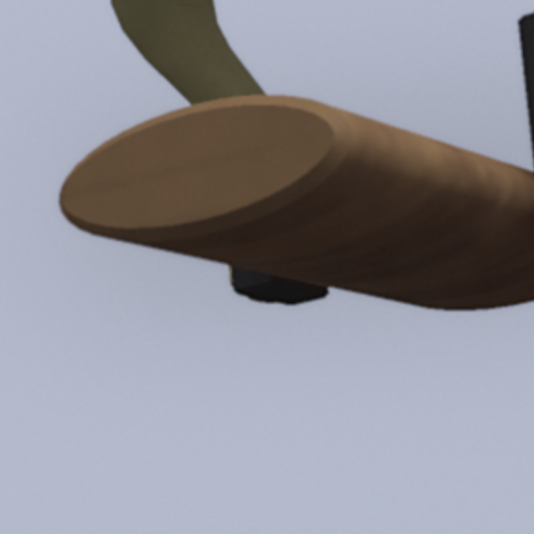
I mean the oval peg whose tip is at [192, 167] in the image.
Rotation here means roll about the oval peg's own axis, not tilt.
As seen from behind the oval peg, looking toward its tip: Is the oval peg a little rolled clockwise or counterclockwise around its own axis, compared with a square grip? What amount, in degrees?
counterclockwise, 1°
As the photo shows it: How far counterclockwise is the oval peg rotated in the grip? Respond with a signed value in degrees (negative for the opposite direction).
-1
